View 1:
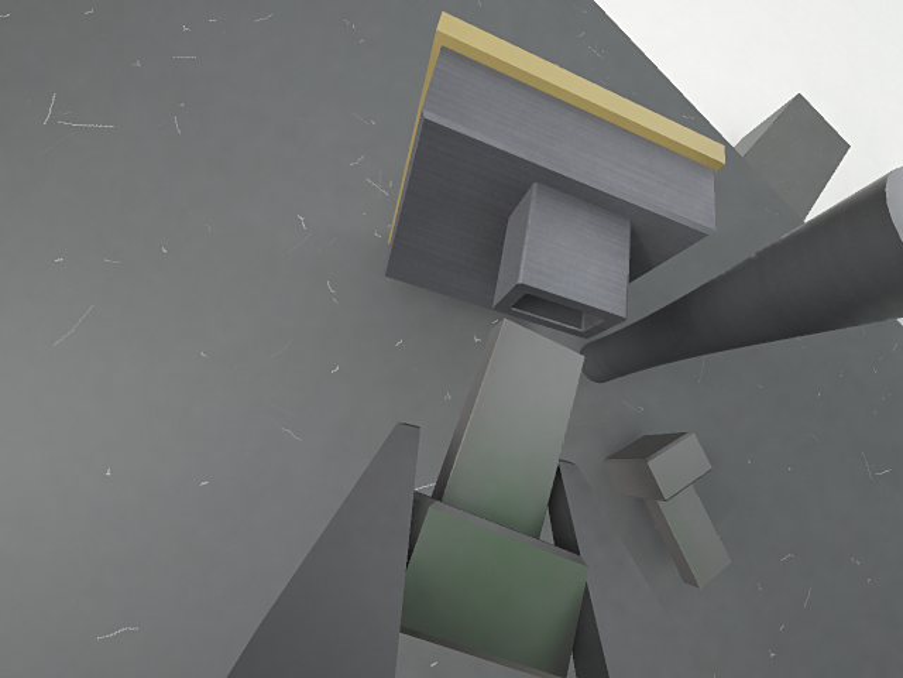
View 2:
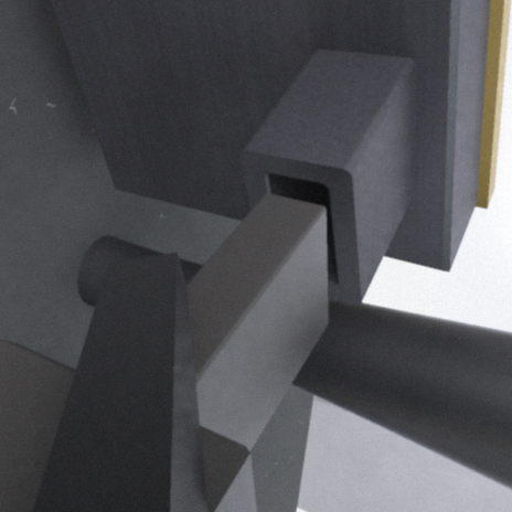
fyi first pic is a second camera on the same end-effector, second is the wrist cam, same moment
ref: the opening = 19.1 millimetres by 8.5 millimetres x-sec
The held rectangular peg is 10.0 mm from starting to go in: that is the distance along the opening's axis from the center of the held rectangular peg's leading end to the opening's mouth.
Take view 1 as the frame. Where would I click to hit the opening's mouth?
[556, 313]
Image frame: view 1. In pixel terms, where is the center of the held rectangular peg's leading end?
[536, 343]
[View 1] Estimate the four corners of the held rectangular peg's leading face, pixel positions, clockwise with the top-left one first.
[490, 329], [504, 317], [585, 356], [565, 365]
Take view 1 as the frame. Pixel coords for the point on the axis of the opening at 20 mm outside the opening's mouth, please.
[546, 400]
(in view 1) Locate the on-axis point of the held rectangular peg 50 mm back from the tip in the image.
[452, 620]
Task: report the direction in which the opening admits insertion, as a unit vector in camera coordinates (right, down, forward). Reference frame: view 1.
[0.19, -0.92, 0.34]
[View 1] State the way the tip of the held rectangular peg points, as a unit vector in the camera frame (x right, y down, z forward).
[0.34, -0.87, 0.36]
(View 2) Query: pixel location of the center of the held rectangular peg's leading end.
[297, 260]
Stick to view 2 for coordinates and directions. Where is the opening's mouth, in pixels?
[302, 231]
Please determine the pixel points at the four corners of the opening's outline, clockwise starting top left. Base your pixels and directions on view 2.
[266, 173], [326, 186], [336, 284], [282, 269]
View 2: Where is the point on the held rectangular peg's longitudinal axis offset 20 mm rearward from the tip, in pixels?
[217, 370]
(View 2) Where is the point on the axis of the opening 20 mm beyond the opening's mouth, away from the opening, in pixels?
[238, 340]
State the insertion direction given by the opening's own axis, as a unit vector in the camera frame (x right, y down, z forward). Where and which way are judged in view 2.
[0.53, -0.62, 0.58]
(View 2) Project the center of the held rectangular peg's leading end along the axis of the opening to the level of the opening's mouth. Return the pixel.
[328, 207]
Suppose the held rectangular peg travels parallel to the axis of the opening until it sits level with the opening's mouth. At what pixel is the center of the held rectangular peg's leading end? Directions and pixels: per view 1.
[542, 299]
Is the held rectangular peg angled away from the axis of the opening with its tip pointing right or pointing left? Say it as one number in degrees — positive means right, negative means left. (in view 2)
4
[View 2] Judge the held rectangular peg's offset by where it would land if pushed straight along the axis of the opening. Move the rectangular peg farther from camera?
Yes
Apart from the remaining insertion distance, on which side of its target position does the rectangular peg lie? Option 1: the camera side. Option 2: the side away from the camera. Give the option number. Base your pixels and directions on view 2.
1
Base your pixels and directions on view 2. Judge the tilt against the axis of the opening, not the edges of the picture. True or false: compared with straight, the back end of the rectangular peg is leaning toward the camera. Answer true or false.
true
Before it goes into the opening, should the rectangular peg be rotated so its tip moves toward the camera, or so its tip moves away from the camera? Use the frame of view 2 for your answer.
It should be rotated so its tip moves toward the camera.
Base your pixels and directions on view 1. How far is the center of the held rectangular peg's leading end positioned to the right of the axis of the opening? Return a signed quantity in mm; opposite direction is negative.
-3.4
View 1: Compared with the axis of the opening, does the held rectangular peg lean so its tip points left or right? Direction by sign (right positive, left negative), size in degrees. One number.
8
